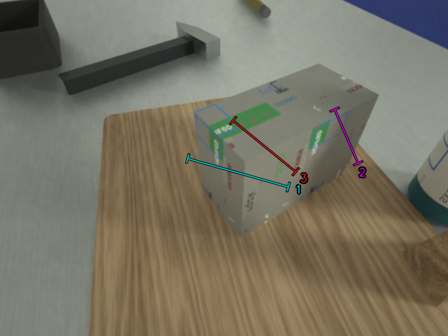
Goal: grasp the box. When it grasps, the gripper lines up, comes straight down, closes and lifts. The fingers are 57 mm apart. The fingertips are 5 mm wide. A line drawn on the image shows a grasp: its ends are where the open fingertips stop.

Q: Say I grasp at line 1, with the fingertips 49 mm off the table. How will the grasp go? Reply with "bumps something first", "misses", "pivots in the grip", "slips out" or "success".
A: slips out
